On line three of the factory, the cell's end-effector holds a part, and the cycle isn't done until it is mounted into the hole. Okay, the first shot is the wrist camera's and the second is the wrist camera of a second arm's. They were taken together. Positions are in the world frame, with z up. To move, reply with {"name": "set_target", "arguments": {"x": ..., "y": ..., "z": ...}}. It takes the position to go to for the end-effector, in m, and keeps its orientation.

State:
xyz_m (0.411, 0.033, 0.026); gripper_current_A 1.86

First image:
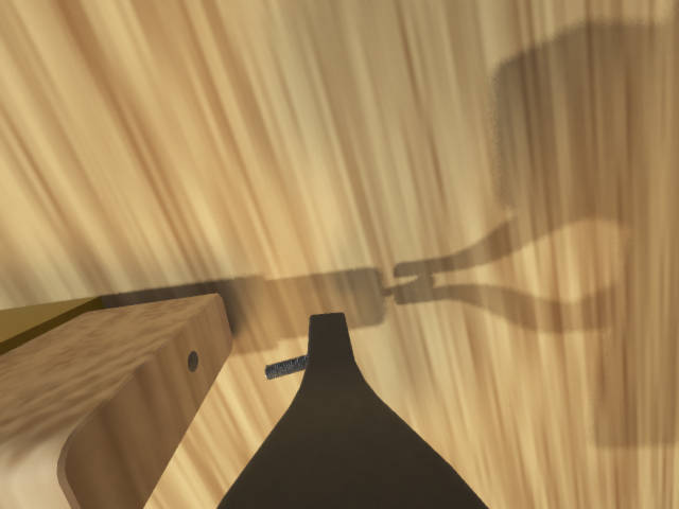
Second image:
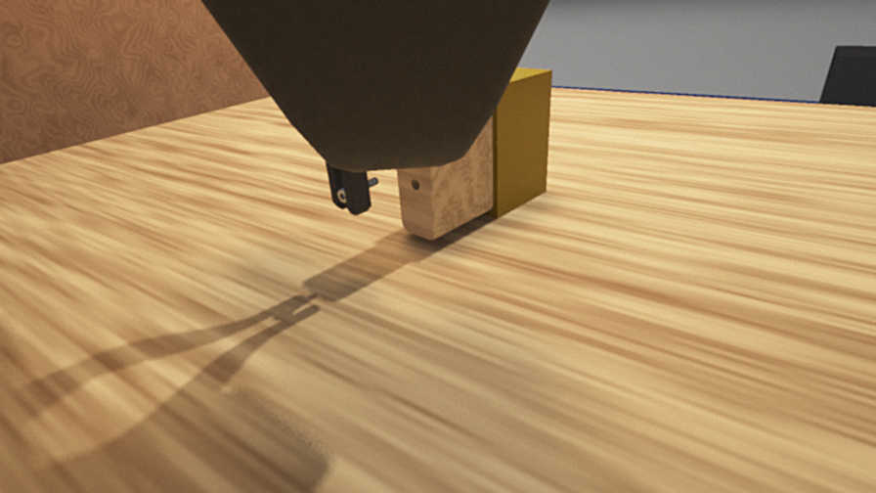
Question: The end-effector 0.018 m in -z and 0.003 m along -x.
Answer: {"name": "set_target", "arguments": {"x": 0.408, "y": 0.033, "z": 0.008}}
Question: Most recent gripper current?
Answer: 1.86 A
